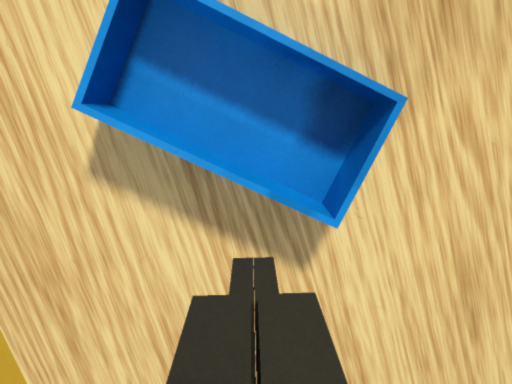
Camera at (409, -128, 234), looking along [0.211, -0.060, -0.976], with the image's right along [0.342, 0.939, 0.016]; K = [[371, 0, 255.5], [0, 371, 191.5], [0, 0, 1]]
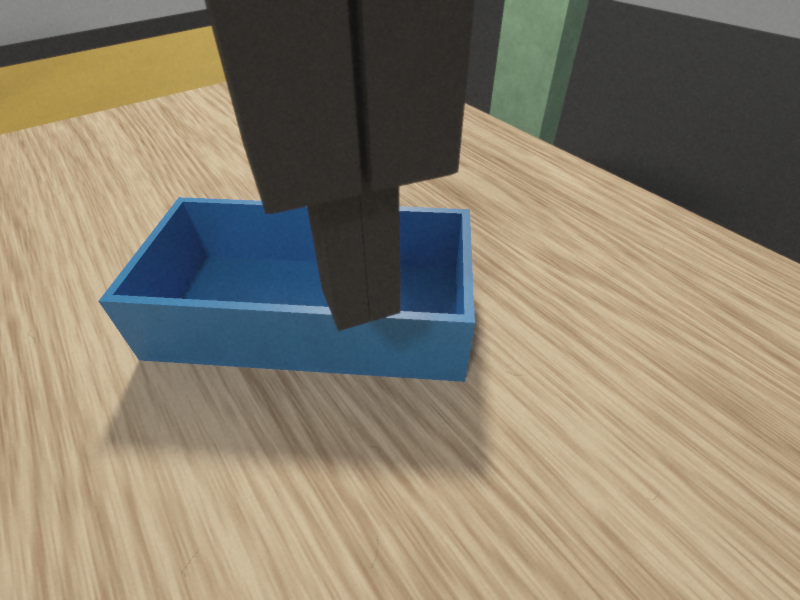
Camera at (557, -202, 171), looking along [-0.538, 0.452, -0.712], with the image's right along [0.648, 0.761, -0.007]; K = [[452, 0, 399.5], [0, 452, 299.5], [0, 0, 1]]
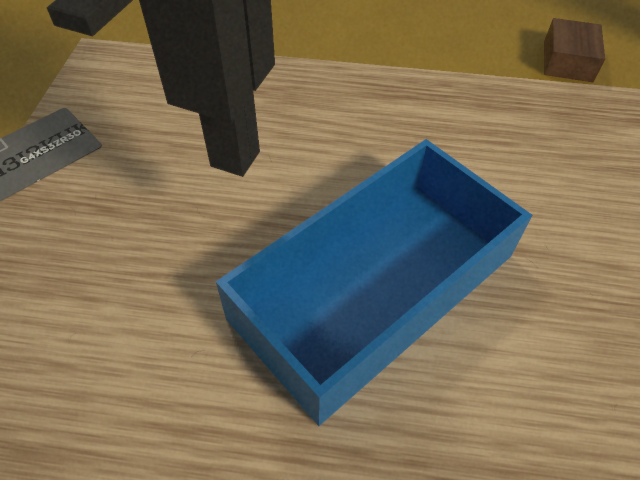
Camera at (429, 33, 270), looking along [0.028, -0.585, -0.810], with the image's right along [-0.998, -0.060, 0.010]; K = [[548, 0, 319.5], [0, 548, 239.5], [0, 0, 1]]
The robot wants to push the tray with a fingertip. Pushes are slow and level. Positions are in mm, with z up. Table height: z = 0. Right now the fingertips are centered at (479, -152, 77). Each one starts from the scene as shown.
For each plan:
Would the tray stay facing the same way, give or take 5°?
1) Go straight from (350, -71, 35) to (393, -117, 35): Yes.
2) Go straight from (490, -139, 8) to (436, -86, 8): No.
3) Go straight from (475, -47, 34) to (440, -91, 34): Yes.
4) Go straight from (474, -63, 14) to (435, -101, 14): Yes.
